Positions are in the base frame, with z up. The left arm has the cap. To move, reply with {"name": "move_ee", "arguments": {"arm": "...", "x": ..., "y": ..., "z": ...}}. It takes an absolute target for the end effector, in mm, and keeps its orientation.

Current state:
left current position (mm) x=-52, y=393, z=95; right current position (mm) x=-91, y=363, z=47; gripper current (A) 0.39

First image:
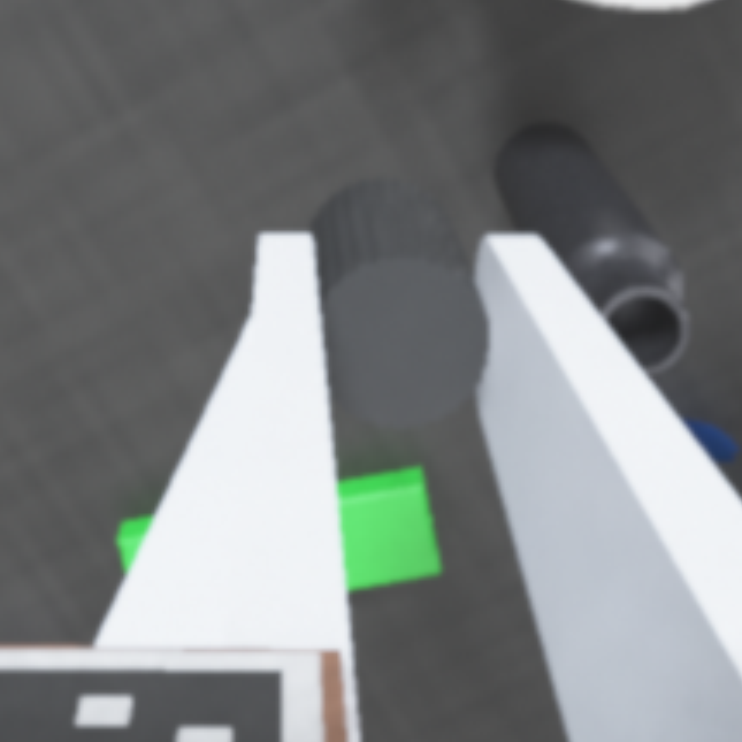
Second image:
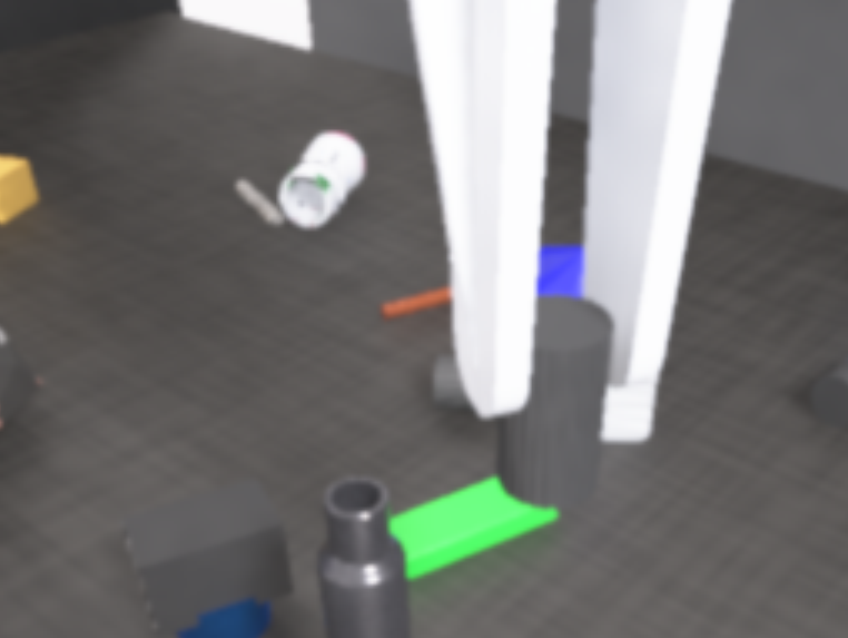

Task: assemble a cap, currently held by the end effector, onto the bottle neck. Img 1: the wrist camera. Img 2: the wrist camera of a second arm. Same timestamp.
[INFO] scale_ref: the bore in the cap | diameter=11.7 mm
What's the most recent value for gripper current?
0.39 A
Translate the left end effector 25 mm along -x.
{"name": "move_ee", "arguments": {"arm": "left", "x": -77, "y": 393, "z": 95}}
